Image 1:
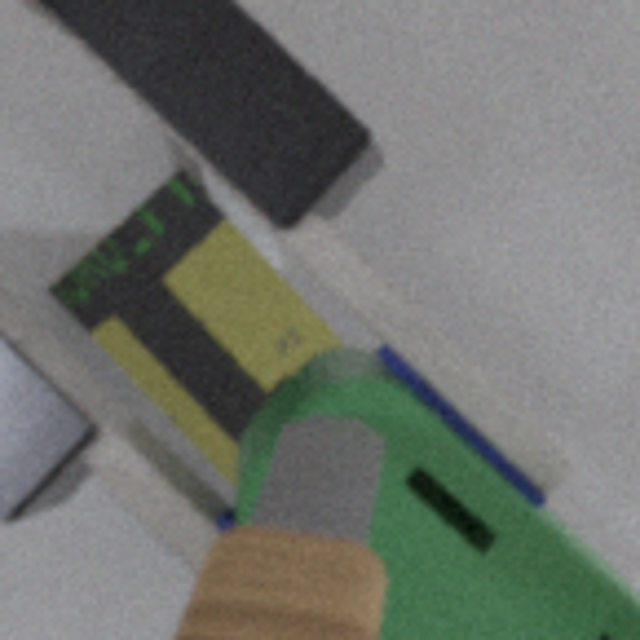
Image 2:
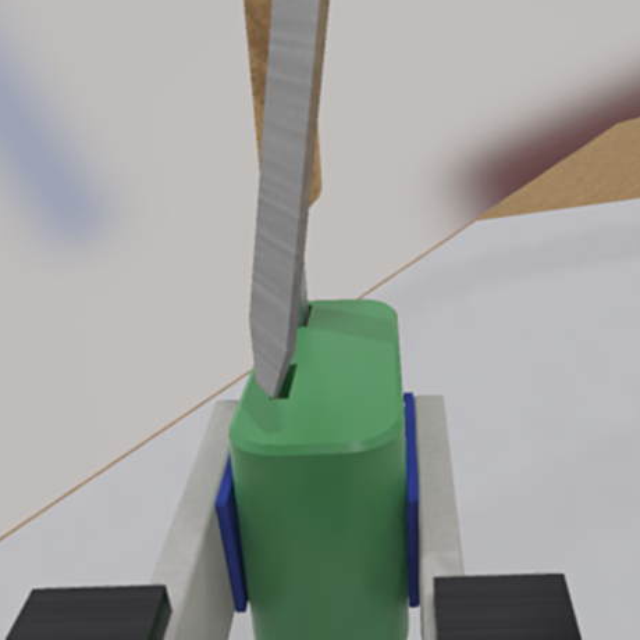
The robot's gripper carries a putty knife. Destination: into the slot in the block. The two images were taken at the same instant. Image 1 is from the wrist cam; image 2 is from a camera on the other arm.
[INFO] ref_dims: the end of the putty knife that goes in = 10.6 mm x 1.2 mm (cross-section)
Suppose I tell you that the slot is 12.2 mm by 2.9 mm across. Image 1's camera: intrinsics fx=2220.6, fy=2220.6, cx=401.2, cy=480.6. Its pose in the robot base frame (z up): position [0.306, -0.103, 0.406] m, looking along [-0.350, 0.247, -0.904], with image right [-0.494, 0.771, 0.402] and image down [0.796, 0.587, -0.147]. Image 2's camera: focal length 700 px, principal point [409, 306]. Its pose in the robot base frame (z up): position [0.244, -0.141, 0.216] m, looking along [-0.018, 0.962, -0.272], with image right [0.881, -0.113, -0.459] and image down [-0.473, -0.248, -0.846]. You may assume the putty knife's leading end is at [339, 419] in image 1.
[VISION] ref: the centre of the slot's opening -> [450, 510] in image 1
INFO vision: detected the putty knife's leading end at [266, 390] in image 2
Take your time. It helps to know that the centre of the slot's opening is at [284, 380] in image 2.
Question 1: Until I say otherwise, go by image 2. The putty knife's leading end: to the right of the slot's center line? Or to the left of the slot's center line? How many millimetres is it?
2.6 mm left
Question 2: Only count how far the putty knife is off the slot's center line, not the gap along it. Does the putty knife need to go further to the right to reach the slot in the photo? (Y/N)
Y
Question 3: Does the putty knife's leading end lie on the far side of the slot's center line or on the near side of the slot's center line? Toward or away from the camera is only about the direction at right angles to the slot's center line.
Near side
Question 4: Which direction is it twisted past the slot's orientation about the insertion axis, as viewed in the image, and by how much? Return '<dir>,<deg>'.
counterclockwise,35
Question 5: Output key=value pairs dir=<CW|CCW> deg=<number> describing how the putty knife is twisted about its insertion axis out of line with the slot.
dir=CCW deg=35
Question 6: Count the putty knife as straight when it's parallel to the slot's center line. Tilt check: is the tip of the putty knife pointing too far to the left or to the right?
left
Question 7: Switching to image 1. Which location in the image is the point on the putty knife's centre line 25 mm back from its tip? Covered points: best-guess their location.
[321, 483]
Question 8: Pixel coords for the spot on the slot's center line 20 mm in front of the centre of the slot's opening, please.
[467, 542]
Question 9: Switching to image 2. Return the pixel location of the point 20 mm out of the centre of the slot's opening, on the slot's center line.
[273, 259]
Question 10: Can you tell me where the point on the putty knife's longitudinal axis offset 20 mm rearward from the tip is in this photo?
[278, 244]
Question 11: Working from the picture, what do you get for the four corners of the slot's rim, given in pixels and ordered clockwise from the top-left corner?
[279, 364], [297, 363], [288, 398], [269, 399]
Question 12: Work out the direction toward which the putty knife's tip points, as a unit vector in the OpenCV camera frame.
[-0.14, 0.93, 0.33]
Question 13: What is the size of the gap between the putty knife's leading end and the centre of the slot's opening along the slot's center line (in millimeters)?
7.1
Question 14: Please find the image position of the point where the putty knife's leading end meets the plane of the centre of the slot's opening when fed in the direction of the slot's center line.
[271, 436]
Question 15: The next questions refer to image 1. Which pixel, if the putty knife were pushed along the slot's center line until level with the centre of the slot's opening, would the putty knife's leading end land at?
[336, 411]
